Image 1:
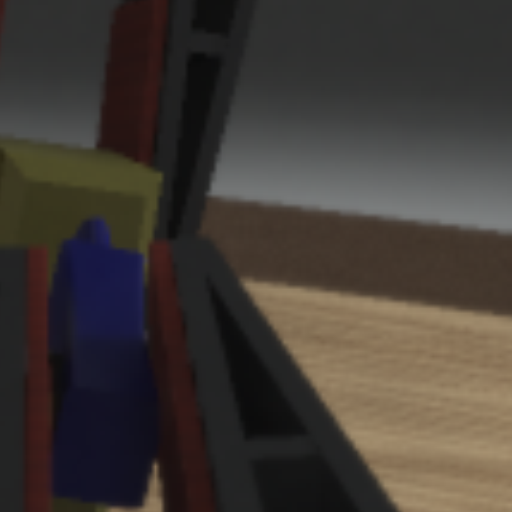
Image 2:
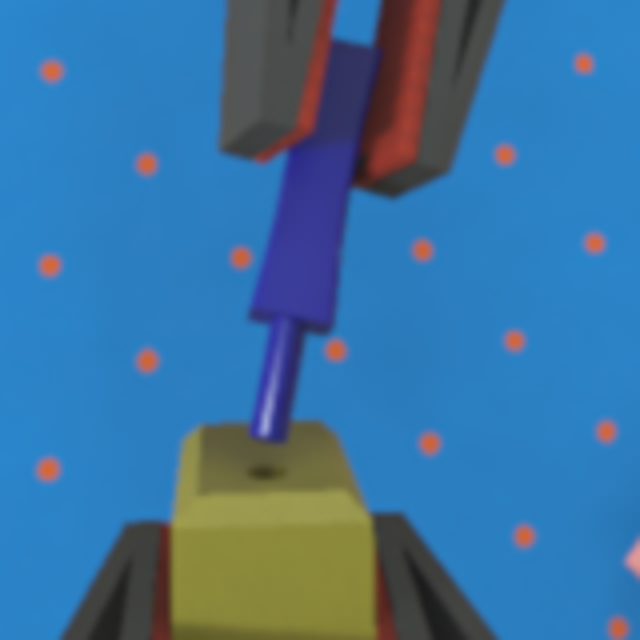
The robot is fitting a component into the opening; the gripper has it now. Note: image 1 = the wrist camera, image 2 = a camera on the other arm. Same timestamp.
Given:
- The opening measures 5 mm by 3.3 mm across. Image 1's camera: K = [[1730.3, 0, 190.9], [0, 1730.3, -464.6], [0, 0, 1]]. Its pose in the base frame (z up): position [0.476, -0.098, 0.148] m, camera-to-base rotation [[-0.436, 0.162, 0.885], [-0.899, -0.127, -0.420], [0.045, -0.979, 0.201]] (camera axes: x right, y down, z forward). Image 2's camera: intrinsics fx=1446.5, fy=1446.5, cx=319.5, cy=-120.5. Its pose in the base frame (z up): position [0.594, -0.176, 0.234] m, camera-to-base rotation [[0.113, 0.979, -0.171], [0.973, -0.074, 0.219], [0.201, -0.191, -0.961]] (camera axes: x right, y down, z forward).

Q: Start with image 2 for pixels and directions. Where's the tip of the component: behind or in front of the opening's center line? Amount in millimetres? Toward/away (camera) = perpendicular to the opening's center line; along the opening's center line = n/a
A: In front, 3 mm
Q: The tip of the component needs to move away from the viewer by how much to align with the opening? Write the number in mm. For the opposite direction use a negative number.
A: +3
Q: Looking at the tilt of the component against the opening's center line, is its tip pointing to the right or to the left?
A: Left
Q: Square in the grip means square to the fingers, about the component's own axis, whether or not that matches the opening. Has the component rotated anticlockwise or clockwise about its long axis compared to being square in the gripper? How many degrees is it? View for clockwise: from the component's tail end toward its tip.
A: Clockwise, 13.7°
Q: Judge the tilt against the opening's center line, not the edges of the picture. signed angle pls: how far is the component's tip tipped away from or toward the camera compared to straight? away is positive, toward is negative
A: -15.8°
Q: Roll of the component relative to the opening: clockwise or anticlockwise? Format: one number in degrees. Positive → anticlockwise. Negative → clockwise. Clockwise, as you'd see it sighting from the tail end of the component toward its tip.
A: -0.2
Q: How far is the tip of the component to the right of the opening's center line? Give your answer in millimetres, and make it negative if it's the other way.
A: 0
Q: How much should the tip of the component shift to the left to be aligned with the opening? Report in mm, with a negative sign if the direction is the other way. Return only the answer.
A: 0
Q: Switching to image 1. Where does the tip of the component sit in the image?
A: (90, 243)
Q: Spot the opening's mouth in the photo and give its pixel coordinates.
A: (74, 270)
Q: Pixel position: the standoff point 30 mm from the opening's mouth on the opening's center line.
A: (201, 358)
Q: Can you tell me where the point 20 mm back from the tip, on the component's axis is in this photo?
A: (99, 362)
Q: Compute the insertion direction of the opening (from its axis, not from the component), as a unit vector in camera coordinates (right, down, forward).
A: [-0.35, 0.19, 0.92]
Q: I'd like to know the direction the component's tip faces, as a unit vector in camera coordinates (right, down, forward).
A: [-0.09, -0.02, 1.00]
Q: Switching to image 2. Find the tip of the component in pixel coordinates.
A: (267, 440)
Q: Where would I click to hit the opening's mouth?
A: (267, 472)
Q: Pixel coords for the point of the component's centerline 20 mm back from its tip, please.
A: (315, 183)
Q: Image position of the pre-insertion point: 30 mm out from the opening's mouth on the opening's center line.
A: (263, 81)
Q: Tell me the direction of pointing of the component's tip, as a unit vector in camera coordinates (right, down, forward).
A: [-0.18, 0.88, -0.43]
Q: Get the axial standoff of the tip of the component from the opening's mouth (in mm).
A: 3 mm
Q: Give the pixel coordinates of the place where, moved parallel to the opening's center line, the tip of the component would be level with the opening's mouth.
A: (268, 480)
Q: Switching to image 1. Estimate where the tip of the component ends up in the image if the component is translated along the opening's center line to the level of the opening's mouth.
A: (80, 237)
